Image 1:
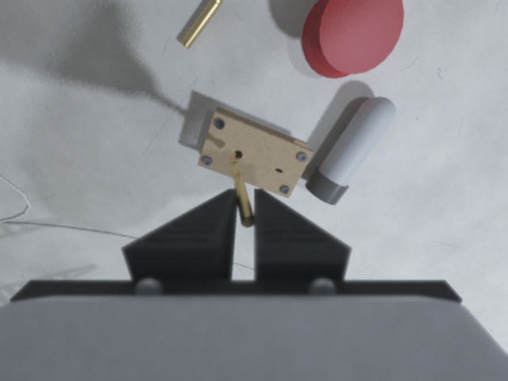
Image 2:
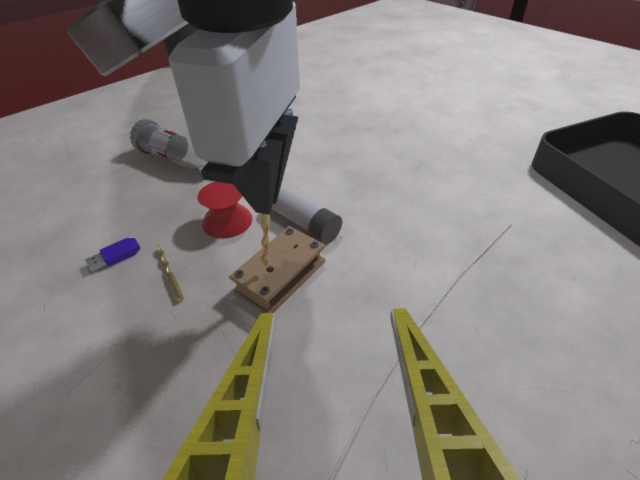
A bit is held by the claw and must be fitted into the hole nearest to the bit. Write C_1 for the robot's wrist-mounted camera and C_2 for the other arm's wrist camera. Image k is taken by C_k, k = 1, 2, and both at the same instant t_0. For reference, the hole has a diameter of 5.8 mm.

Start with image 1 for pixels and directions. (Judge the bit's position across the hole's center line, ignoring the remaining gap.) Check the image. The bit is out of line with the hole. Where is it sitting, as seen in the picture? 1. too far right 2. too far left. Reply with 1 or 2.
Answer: 2

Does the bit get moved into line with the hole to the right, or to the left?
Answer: right

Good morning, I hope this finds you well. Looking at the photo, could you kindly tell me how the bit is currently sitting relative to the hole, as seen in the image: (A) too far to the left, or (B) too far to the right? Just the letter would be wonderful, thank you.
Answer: A

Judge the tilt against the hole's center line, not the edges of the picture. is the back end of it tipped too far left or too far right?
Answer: right

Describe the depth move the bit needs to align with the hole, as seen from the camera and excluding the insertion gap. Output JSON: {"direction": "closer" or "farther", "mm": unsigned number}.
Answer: {"direction": "farther", "mm": 1.3}

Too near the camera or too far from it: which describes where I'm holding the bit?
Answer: Too near the camera.

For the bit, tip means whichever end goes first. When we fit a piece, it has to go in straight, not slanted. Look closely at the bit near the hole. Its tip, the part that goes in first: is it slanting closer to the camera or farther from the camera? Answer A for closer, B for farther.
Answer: A
